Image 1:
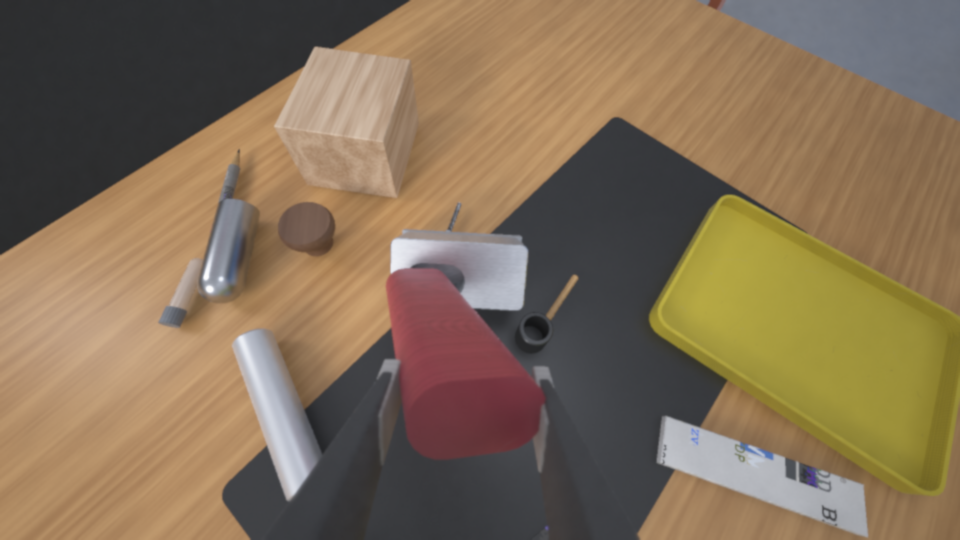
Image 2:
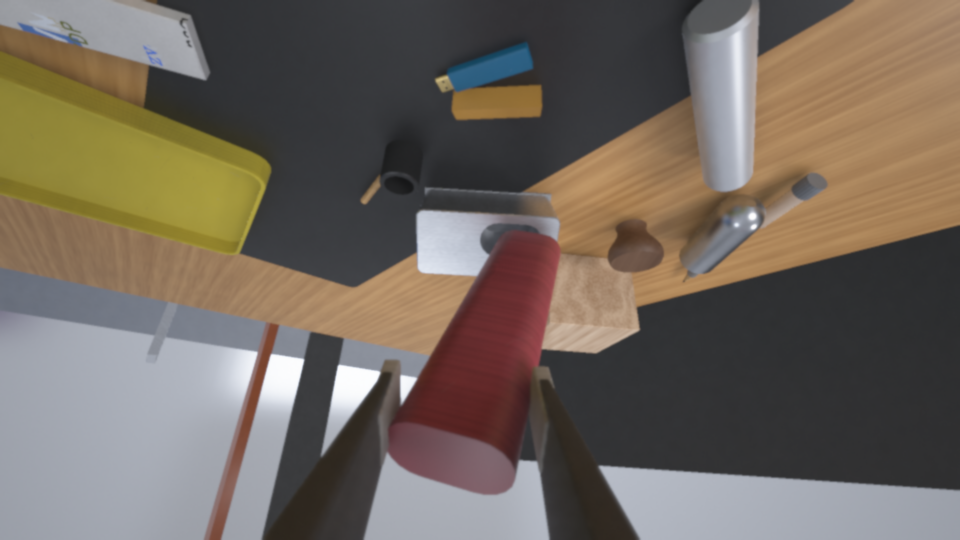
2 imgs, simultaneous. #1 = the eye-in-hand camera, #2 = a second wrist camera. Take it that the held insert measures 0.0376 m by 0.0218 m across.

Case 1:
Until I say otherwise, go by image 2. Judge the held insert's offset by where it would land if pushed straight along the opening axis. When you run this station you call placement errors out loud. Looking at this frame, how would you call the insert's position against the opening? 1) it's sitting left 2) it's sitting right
2
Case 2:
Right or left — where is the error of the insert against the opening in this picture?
Right
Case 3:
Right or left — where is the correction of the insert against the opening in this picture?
Left
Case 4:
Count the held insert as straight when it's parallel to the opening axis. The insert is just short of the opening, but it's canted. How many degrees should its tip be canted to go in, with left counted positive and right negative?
+14°
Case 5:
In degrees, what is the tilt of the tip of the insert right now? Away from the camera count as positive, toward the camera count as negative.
+4°
